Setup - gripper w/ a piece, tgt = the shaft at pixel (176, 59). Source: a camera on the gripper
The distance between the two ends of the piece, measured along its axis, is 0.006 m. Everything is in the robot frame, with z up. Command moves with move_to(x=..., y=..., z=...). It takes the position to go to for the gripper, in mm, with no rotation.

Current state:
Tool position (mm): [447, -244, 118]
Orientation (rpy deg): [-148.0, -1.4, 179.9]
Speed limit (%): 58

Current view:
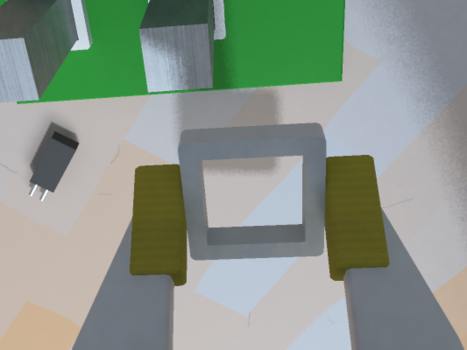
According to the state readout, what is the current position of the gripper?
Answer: [447, -244, 118]
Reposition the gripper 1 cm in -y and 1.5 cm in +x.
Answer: move_to(x=462, y=-254, z=118)
